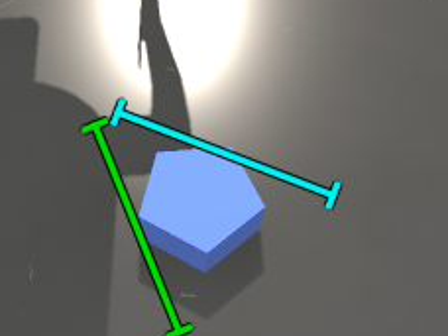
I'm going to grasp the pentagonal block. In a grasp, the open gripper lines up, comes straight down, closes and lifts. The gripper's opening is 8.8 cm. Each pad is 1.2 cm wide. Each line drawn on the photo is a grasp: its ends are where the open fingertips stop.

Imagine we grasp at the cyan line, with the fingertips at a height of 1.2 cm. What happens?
A finger catches its edge, and pushes it aside.
